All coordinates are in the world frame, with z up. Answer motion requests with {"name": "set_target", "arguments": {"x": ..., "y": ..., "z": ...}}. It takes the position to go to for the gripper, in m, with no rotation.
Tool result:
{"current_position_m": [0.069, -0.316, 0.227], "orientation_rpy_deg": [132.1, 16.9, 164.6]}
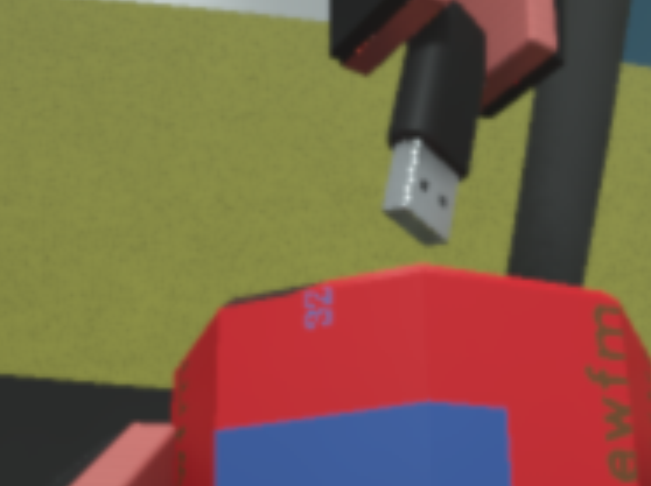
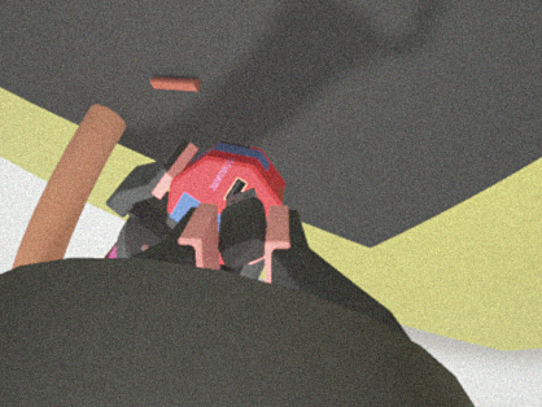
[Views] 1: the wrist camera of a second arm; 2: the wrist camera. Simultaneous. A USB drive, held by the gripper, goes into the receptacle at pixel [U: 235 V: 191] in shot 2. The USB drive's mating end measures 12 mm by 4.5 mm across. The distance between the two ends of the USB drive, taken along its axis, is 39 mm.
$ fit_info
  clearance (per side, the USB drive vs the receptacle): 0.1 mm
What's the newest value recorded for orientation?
[132.1, 16.9, 164.6]
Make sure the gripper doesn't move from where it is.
{"name": "set_target", "arguments": {"x": 0.069, "y": -0.316, "z": 0.227}}
